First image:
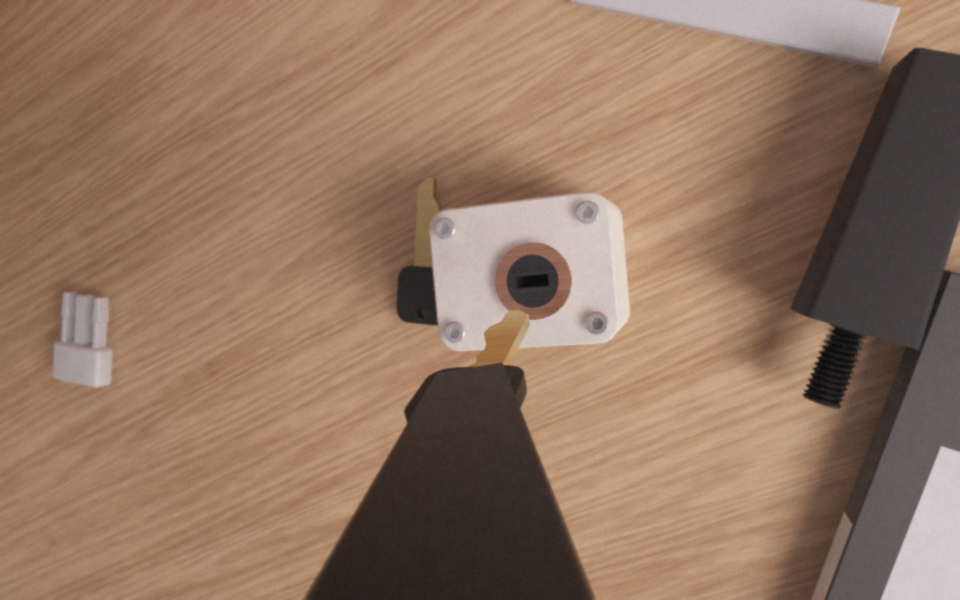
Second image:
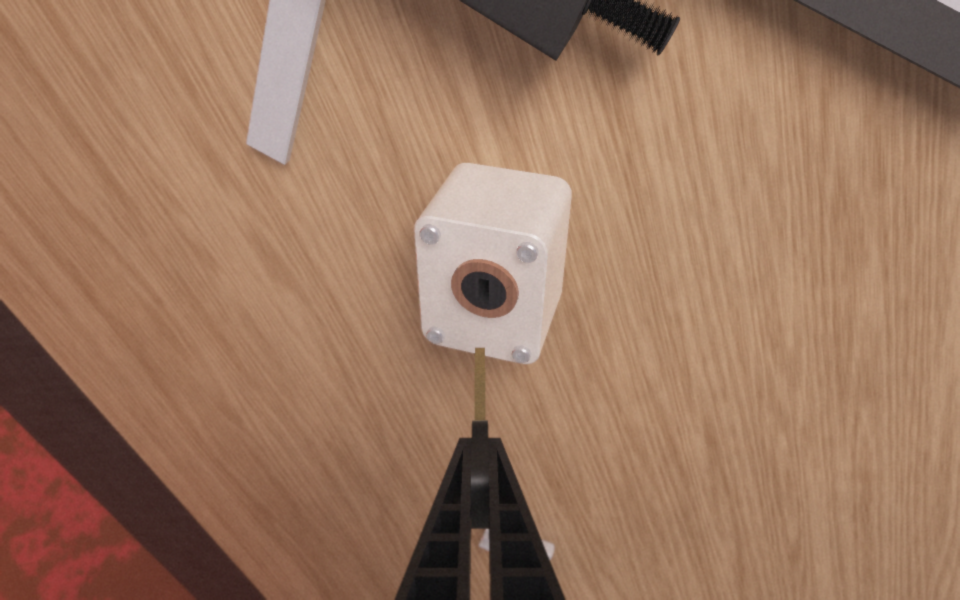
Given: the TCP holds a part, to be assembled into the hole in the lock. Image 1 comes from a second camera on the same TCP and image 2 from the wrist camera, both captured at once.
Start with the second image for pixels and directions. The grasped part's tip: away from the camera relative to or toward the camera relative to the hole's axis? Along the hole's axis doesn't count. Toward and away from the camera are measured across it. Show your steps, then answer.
The second image: tip at (479, 350), hole at (483, 290)
The first image: tip at (514, 315), hole at (532, 281)
Let g be the gap along the axis, d the offset away from the second image's camera, and s the offset to the right in the second image
s ≈ 6.3 mm
In the second image it looks 14.7 mm out along the axis: 0.67 g + 0.74 d - 0.02 s = 14.7
In the first image it looks 5.5 mm out along the axis: 0.23 g + 0.89 d + 0.4 s = 5.5
Solving: g = 25.8 mm, d = -3.3 mm
So: Toward
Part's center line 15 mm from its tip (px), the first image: (498, 343)
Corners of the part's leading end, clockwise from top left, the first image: (508, 310), (518, 310), (520, 320), (510, 321)
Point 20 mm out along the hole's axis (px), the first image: (513, 284)
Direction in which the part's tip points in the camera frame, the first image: [0.26, -0.37, 0.89]
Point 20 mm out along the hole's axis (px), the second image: (461, 334)
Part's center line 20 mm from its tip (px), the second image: (479, 408)
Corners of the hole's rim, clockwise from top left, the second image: (478, 278), (489, 280), (488, 303), (478, 301)
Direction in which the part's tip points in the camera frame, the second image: [0.00, -0.65, 0.76]
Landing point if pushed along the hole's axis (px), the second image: (506, 293)
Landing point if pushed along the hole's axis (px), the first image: (537, 307)
